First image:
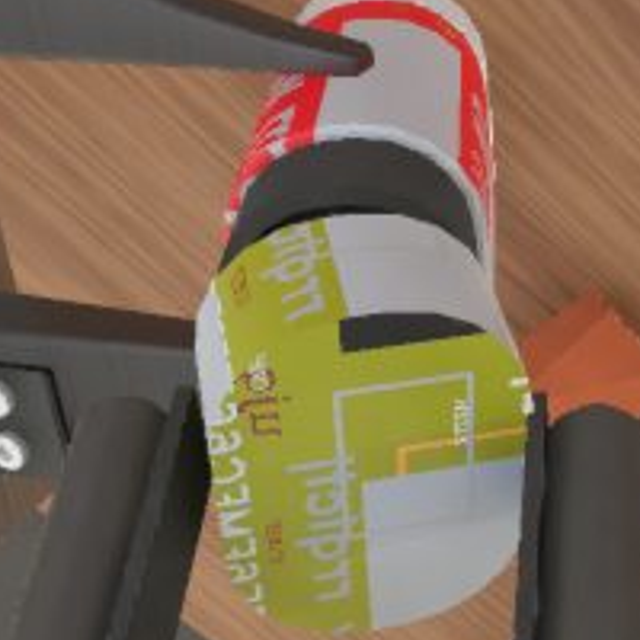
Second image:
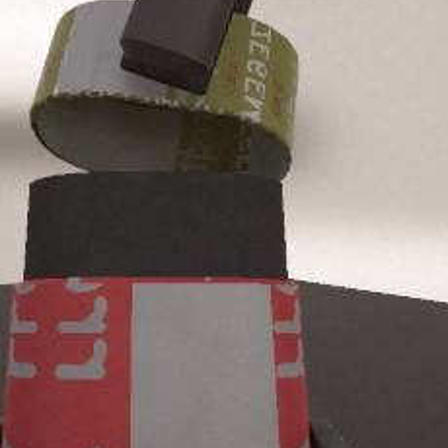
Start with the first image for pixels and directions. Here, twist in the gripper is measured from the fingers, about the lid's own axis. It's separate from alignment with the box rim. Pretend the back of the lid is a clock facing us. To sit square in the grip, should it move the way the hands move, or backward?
It should move backward, 2°.

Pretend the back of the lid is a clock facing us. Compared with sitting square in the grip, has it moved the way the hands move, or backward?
It has moved the way the hands move, 2°.

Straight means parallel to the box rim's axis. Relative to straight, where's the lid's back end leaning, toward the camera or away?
It's leaning away from the camera.

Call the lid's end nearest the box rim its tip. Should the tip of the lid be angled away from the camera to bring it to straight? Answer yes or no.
yes

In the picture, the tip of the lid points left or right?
left

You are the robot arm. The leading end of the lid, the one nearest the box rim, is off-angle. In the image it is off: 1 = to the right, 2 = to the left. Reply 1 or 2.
2

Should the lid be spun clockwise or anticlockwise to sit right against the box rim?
anticlockwise

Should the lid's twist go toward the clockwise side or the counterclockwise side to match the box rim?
counterclockwise
